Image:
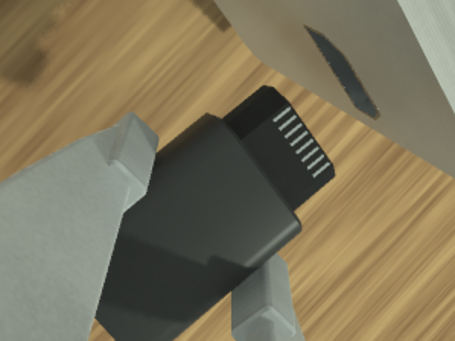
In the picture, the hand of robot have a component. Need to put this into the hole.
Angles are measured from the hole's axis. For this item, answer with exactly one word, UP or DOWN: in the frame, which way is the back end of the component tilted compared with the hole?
UP

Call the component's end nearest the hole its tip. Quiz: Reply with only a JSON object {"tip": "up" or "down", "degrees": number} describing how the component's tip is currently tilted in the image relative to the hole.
{"tip": "down", "degrees": 4}

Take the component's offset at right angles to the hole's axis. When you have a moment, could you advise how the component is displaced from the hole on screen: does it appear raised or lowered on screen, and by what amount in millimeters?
Lowered, 1.5 mm

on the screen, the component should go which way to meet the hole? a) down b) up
b

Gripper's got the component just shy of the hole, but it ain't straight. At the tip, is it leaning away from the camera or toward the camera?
Away

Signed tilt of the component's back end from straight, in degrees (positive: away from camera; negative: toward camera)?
-3°
